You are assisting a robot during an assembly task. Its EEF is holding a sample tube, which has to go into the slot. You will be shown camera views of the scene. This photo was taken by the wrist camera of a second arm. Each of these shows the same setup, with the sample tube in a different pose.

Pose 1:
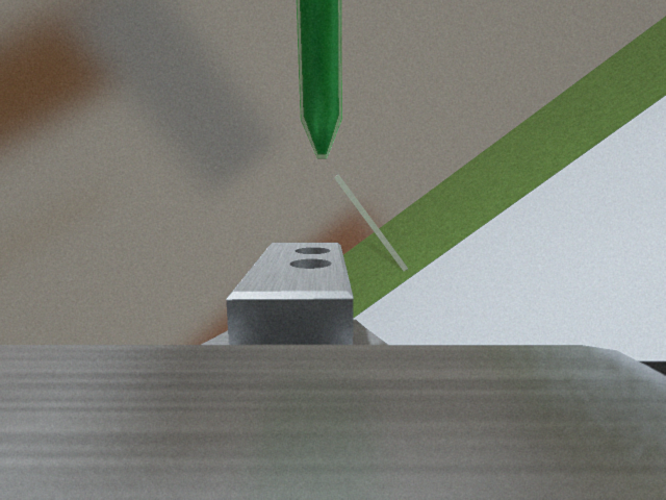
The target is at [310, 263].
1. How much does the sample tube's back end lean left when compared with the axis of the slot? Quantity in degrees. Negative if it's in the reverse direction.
1.0
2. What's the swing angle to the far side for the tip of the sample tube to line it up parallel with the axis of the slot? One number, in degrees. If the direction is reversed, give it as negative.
-5.5
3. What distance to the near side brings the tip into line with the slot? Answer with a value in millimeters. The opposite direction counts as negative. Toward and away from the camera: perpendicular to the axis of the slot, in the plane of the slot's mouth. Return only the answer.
-9
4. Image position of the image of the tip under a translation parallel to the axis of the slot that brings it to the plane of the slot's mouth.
[322, 272]

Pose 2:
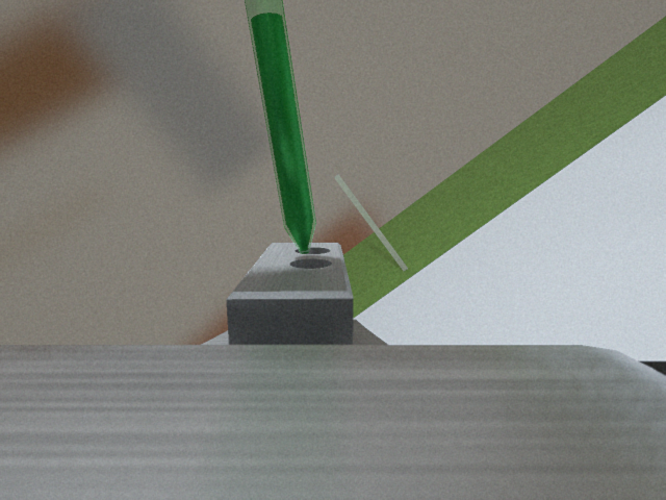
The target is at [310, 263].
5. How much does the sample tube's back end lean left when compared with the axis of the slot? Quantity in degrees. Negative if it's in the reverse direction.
8.2
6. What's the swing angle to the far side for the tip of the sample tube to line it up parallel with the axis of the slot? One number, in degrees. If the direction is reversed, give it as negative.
-2.4
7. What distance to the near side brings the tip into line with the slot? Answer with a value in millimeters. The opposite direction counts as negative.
7
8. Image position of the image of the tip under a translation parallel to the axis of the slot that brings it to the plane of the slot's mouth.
[304, 257]

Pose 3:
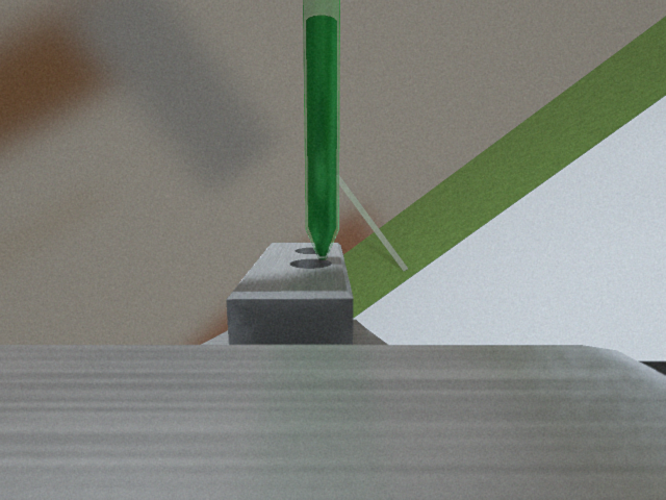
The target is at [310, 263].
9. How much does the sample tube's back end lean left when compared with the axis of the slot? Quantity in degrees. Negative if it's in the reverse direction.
-0.1
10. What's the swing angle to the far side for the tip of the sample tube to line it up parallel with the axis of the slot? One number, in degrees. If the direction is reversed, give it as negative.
0.3
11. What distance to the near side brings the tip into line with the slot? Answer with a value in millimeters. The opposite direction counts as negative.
4
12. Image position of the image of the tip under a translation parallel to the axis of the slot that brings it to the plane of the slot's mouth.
[322, 259]

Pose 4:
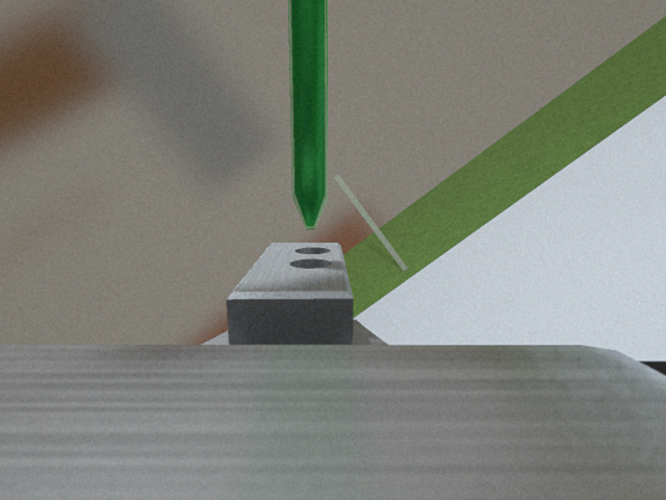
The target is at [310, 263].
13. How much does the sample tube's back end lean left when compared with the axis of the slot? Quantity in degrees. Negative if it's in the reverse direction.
0.0
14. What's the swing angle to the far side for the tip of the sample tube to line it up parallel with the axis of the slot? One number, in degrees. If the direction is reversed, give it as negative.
0.0
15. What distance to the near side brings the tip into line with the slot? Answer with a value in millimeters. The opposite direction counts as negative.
0
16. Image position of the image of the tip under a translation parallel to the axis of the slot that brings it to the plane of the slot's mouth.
[310, 263]
